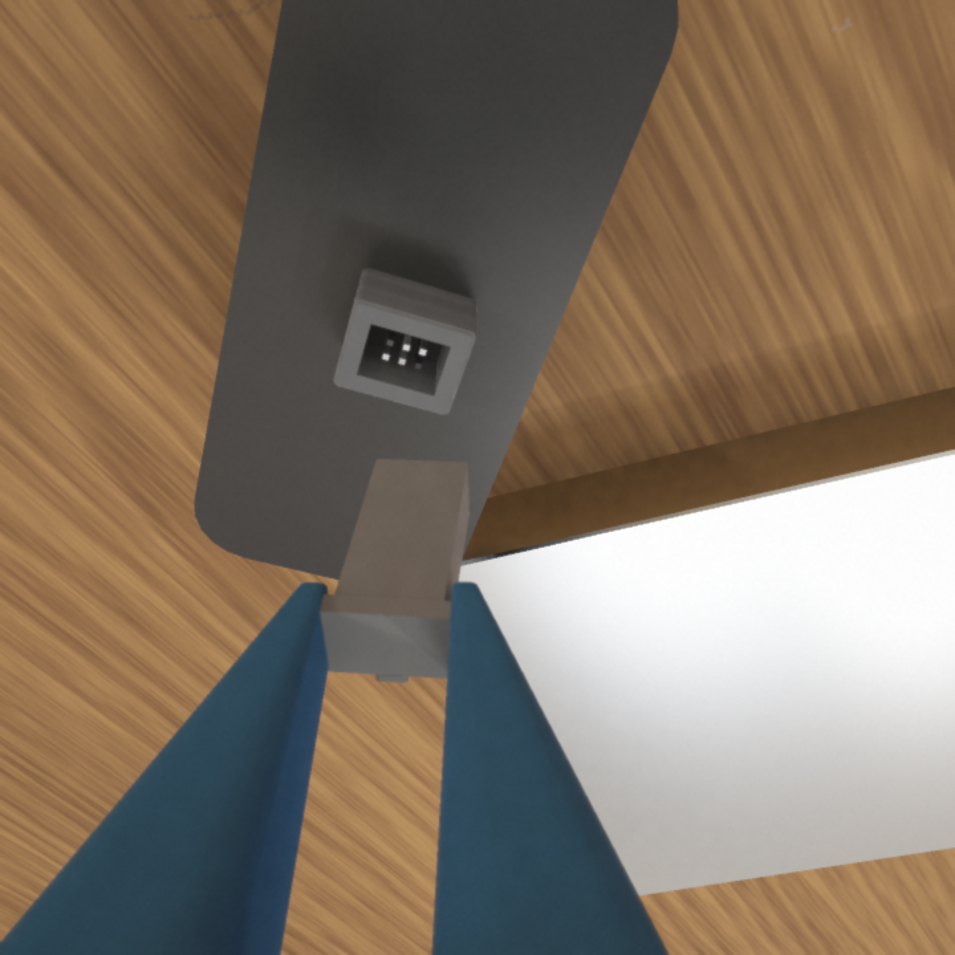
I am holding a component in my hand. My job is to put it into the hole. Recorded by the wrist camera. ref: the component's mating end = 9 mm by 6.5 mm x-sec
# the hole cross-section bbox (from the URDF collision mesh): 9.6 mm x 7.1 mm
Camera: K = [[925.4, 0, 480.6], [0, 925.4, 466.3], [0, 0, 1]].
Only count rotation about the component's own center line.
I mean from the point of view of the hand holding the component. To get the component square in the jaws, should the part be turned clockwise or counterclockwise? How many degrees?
0°
